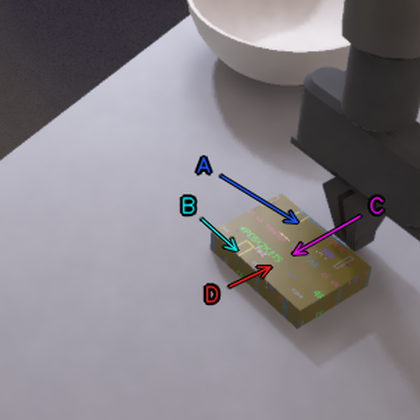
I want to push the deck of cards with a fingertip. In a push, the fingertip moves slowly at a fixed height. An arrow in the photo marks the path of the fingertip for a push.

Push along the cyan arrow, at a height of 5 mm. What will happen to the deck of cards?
It slides, and turns counterclockwise by about 5° (seen from above).
